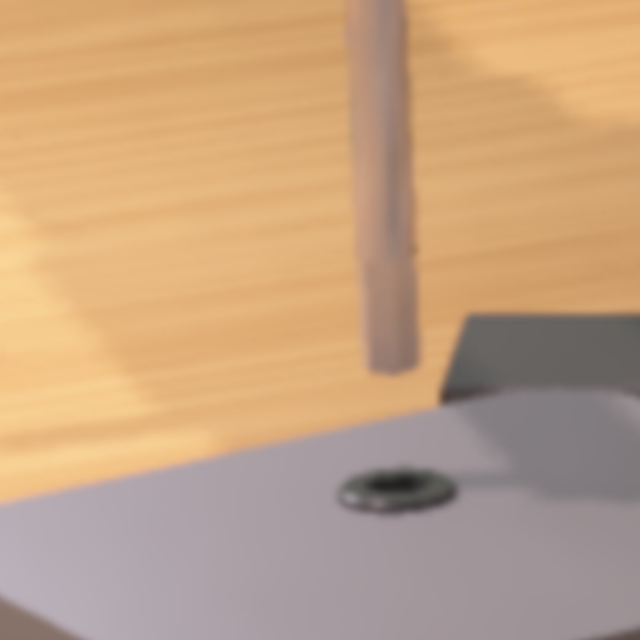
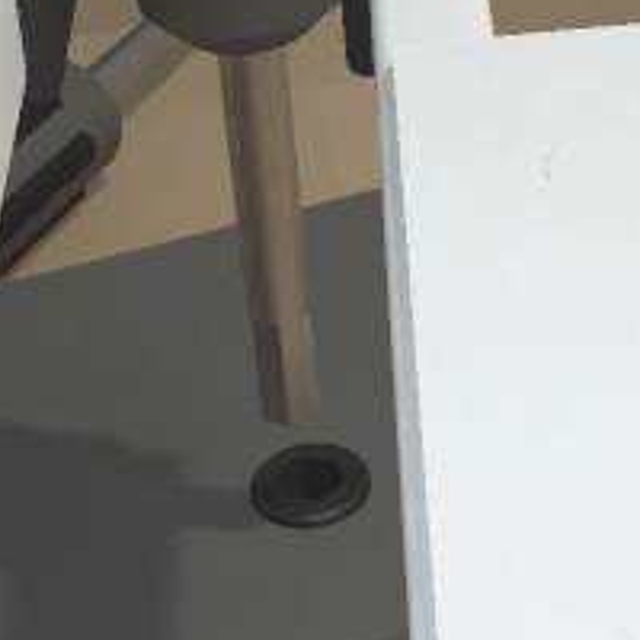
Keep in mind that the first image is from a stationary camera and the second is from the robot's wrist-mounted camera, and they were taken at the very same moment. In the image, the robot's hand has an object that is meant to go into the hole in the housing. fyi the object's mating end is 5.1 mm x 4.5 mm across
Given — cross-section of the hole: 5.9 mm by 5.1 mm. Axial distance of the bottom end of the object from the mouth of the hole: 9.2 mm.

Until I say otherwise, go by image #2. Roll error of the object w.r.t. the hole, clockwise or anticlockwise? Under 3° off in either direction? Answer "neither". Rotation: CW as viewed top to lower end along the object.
clockwise

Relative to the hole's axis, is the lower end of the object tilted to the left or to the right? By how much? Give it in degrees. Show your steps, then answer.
Lower end at (290, 409)
30 mm back along its center line: (254, 80)
If it were straight, that would be at (254, 80)
The difference has a component of 0.0 px to the left
At about 13.24 px/mm, that's 0.0 / 13.24 = 0.0 mm
Its top leans asin(0.0 / 30) = 0° that way
Answer: 0°

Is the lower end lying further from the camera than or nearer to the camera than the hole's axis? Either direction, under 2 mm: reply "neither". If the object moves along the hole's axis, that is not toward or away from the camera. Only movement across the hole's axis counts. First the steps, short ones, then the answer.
Image #2: lower end at (290, 409), hole at (309, 478)
Image #1: lower end at (391, 368), hole at (397, 484)
Let g be the gap along the axis, d the offset away from image #2's camera, and s the offset to the right in image #2
s ≈ -0.9 mm
In image #2 it looks 5.4 mm out along the axis: 0.79 g + 0.61 d = 5.4
In image #1 it looks 9.8 mm out along the axis: 0.95 g - 0.29 d - 0.09 s = 9.8
Solving: g = 9.3 mm, d = -3.2 mm
Answer: nearer

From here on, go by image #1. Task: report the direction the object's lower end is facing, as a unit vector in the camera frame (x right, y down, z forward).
[0.01, 0.95, 0.30]

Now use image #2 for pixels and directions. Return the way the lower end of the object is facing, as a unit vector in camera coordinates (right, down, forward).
[0.07, 0.93, 0.35]

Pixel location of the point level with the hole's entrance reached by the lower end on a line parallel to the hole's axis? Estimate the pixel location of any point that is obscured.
(301, 504)

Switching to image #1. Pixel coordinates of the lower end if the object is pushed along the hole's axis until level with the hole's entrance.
(396, 472)
